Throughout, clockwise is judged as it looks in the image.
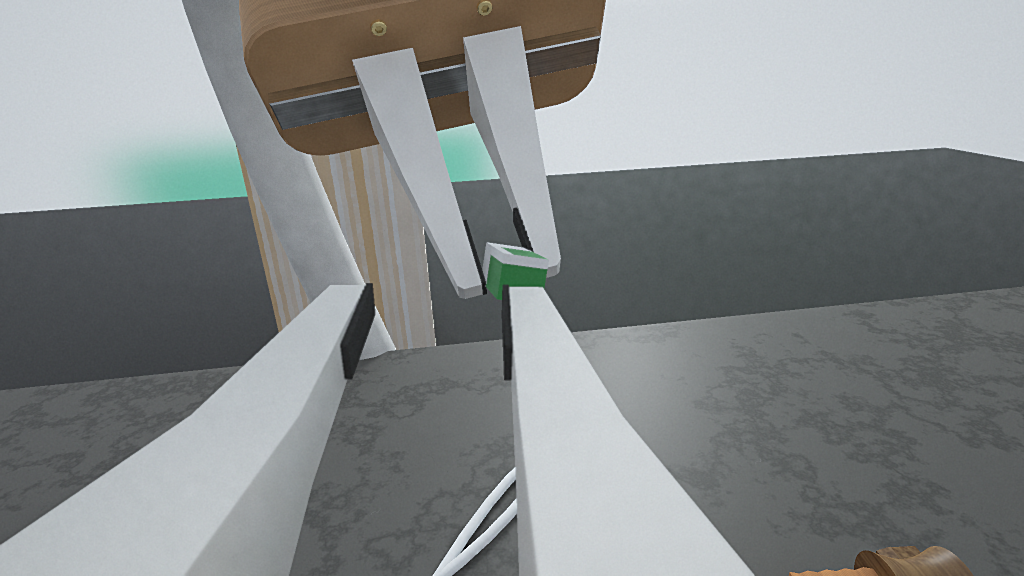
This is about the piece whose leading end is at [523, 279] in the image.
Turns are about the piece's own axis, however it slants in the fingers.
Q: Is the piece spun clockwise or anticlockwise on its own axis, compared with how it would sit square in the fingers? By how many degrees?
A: 22 deg clockwise
